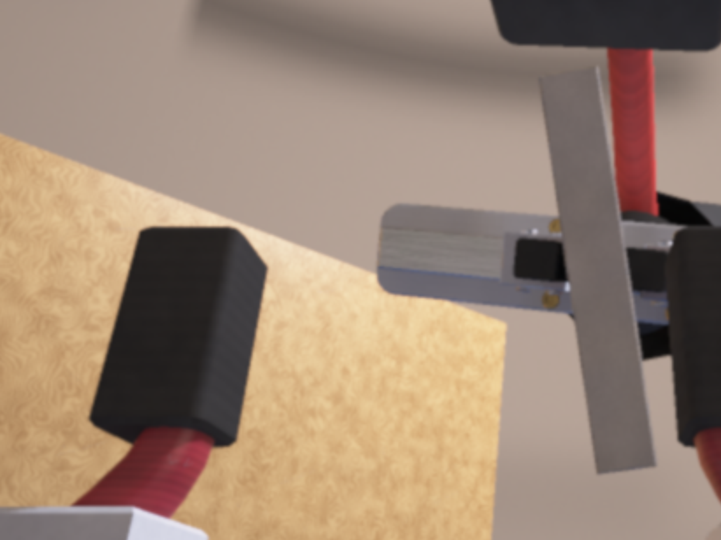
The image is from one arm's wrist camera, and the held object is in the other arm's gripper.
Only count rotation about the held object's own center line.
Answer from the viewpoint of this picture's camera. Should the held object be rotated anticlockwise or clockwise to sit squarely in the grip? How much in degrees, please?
14° clockwise

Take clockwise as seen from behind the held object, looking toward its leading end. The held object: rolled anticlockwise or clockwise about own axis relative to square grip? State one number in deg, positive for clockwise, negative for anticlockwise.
14

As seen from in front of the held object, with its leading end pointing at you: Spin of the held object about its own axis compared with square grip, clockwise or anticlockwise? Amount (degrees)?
14° anticlockwise
